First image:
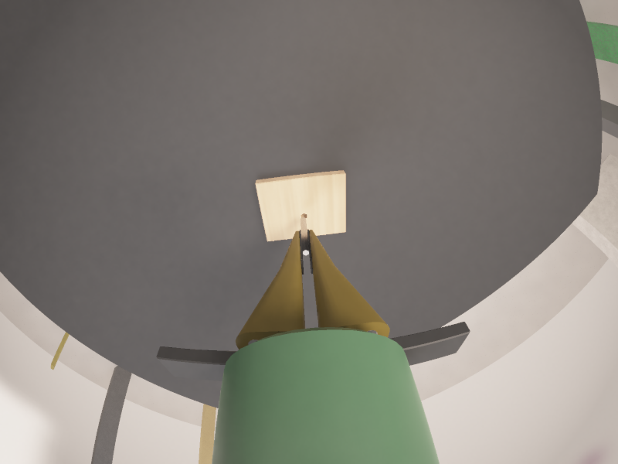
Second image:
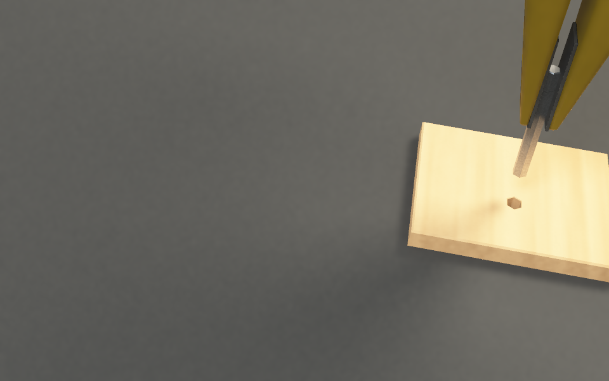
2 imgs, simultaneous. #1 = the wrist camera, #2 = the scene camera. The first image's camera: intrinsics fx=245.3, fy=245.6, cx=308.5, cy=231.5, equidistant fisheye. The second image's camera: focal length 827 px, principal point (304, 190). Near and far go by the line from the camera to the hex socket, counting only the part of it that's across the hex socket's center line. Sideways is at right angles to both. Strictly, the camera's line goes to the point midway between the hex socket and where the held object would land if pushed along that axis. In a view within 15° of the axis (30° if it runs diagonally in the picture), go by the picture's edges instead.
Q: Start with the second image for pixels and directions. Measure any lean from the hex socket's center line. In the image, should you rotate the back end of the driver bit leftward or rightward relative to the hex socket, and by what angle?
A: Rightward, 3°
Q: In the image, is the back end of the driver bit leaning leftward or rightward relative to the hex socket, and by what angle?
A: Leftward, 3°
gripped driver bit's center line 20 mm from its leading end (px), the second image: (535, 122)
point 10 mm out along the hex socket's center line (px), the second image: (523, 181)
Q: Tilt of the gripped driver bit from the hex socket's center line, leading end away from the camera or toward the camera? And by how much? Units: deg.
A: 3° toward
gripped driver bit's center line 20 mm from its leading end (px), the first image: (304, 234)
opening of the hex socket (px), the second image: (514, 202)
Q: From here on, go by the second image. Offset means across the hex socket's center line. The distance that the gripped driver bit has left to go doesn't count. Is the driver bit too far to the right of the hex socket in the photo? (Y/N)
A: N
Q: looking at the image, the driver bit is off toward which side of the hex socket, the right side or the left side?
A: the left side
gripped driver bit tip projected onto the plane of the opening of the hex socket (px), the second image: (510, 194)
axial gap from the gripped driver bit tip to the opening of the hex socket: 9.7 mm
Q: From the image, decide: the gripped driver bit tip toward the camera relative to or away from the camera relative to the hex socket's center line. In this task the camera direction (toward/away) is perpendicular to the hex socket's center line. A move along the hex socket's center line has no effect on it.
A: away
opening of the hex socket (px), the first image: (304, 216)
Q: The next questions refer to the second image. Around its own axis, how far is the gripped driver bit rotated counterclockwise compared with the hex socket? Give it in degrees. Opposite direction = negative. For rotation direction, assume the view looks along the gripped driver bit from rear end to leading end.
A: -2
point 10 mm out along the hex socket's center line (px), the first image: (305, 223)
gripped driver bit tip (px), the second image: (519, 173)
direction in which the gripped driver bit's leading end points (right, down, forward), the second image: [-0.06, 0.72, 0.70]
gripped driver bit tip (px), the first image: (303, 219)
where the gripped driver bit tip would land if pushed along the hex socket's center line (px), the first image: (302, 212)
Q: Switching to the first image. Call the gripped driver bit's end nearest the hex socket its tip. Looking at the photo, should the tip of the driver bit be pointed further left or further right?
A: It should be pointed further left.
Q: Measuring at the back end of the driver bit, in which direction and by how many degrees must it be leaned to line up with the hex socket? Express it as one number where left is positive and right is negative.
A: -2°
